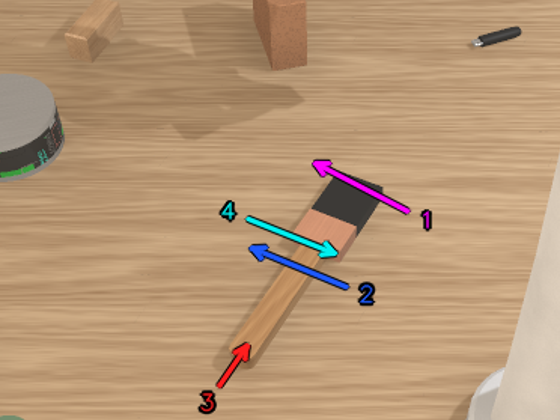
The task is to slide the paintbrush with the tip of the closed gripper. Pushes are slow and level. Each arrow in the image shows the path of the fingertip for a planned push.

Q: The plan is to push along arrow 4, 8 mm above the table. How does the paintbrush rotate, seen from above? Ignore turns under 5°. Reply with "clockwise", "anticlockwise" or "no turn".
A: clockwise
